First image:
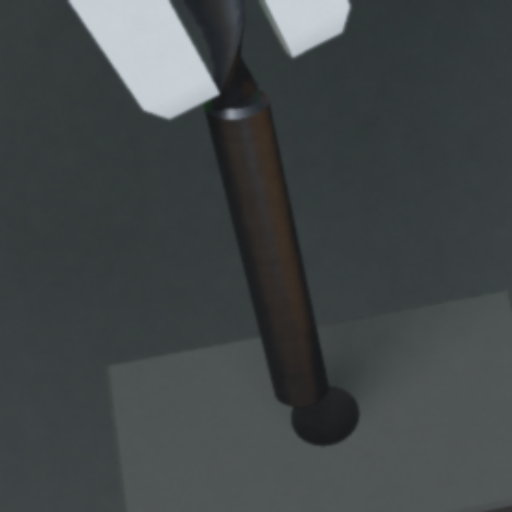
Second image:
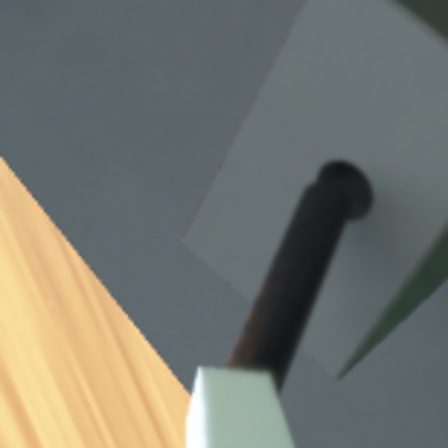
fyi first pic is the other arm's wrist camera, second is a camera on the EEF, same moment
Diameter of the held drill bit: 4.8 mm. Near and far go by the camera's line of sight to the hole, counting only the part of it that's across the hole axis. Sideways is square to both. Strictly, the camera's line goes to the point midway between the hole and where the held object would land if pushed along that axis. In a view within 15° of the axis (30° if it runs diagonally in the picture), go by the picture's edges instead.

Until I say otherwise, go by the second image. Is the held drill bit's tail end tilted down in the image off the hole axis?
yes
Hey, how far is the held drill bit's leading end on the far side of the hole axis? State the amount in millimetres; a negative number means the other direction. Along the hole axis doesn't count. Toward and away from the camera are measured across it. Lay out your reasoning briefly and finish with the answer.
The second image: leading end at [327, 198], hole at [344, 190]
The first image: leading end at [302, 394], hole at [325, 415]
Let g be the gap along the axis, d the offset away from the second image's camera, and s the offset downward in the second image
s ≈ -0.3 mm
In the second image it looks 1.6 mm out along the axis: 0.61 g + 0.79 d = 1.6
In the first image it looks 2.4 mm out along the axis: 0.54 g - 0.41 d + 0.73 s = 2.4
Solving: g = 4.0 mm, d = -1.1 mm
Final answer: -1.1
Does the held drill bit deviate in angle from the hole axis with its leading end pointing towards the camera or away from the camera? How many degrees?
away, 1°
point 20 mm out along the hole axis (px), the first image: [268, 284]
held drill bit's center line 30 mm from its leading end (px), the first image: [227, 62]
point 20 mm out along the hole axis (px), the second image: [224, 277]
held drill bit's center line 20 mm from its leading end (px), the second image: [264, 352]
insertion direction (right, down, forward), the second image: [0.64, -0.42, 0.64]
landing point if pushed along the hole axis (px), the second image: [349, 183]
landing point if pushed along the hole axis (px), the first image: [313, 417]
